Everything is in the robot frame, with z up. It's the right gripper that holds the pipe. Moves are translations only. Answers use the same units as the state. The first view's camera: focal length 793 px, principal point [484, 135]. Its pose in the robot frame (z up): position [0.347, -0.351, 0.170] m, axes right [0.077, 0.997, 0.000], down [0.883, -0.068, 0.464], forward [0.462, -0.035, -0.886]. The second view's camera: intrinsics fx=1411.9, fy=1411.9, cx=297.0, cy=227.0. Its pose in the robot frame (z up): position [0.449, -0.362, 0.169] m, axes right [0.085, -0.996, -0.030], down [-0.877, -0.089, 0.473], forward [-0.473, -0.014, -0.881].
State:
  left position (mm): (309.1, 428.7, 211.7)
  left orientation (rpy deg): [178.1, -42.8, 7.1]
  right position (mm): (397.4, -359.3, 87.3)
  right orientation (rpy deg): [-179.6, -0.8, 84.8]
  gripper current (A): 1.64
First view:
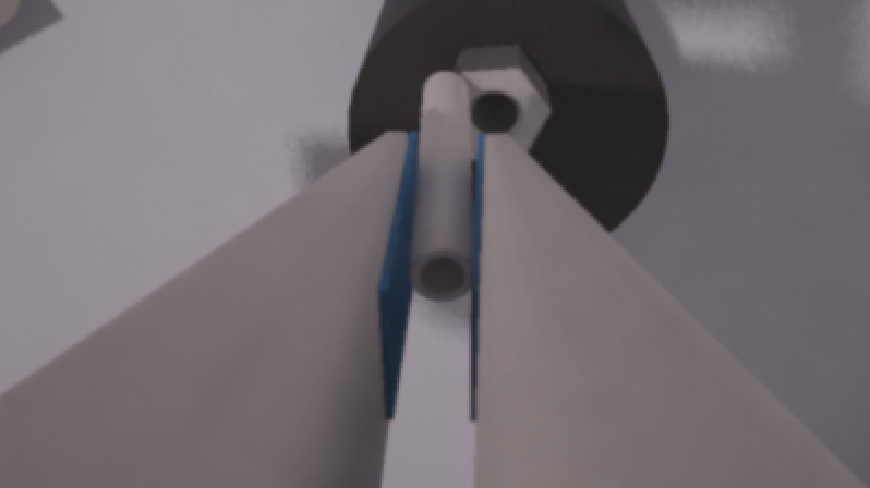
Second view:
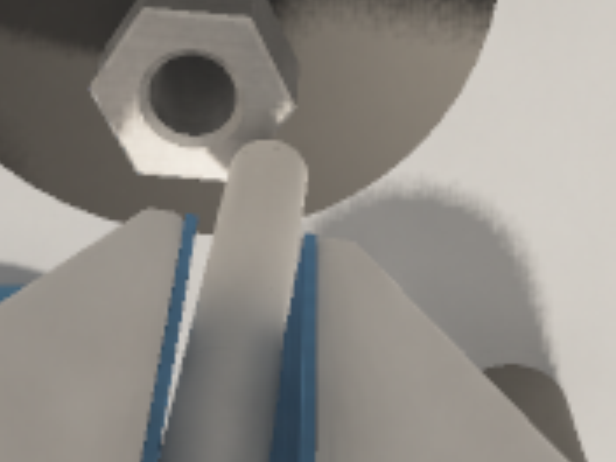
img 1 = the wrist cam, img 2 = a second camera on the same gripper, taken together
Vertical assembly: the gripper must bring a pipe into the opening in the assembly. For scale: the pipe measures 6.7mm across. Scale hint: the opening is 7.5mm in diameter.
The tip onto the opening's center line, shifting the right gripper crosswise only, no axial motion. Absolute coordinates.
(402.9, -352.3, 87.3)
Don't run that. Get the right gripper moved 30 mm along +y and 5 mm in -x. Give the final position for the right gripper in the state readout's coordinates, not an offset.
(392.4, -329.3, 87.3)
